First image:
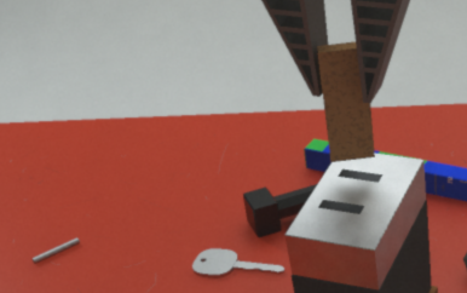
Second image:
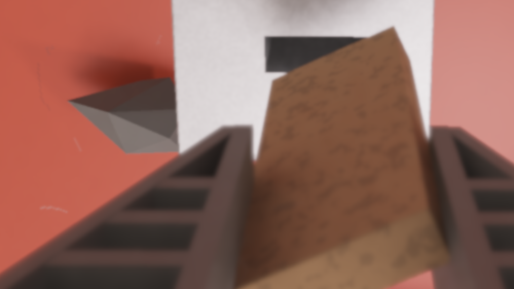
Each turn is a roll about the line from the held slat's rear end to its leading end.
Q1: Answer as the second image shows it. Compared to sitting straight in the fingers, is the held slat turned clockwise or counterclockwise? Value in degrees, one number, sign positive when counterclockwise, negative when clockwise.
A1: 26
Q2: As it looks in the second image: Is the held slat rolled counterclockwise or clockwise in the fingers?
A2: counterclockwise
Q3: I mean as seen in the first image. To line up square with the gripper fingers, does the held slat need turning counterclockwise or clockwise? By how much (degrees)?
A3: clockwise, 26°
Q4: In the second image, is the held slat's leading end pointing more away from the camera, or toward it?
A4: away
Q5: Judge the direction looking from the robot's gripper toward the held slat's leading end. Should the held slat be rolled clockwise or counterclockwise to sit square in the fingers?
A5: clockwise
